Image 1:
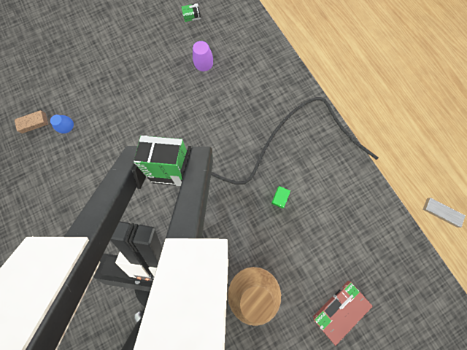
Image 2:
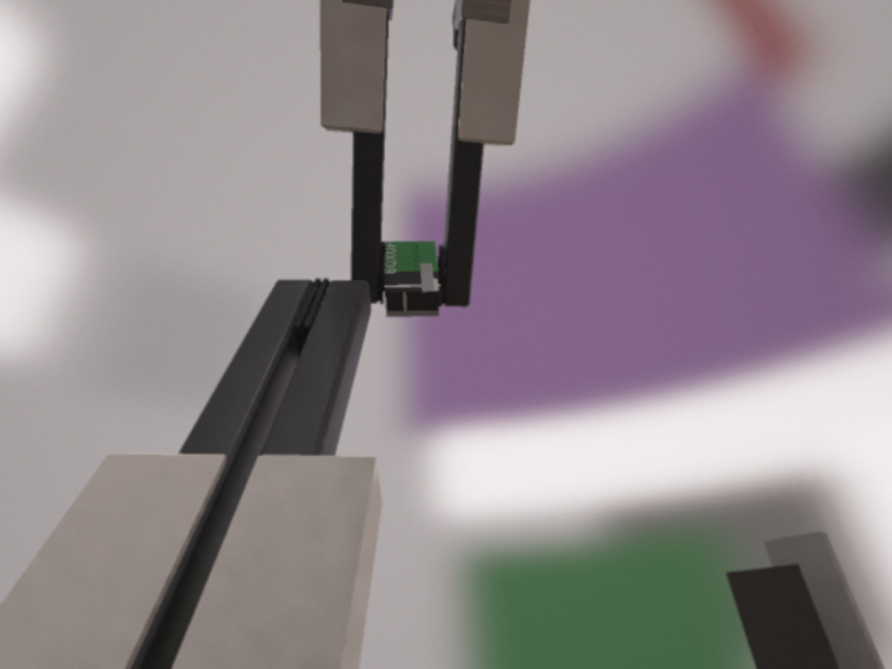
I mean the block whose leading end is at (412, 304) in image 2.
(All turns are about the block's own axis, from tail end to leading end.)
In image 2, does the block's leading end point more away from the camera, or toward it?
toward
